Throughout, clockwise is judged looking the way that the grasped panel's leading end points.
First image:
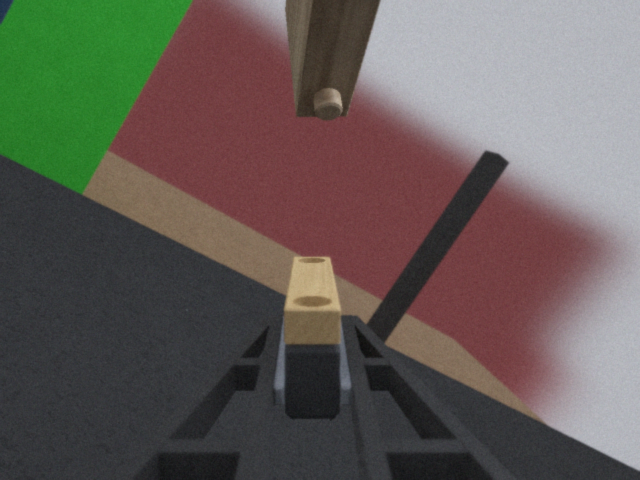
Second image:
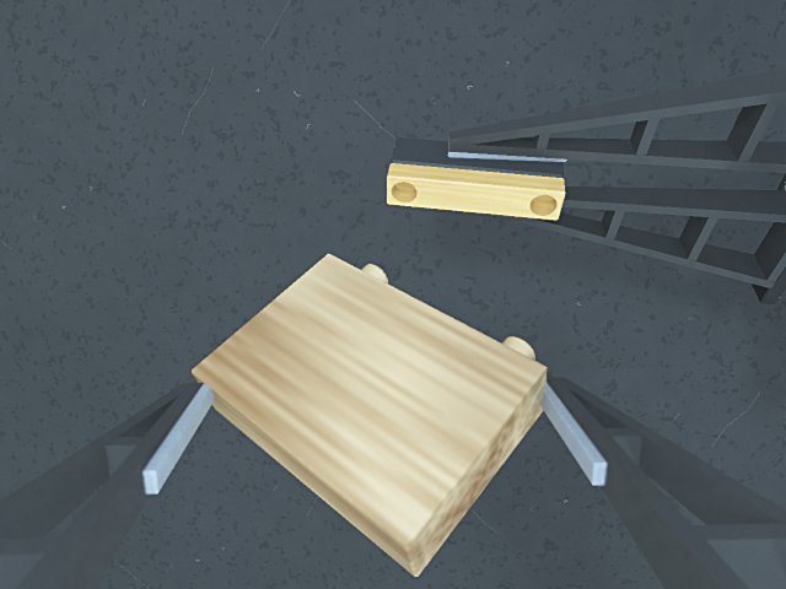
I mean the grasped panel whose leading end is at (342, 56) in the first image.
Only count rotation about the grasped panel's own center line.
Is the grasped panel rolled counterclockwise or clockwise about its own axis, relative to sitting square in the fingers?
counterclockwise

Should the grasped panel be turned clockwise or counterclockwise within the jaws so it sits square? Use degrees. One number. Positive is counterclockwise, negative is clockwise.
-12

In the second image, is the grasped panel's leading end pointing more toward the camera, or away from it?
away
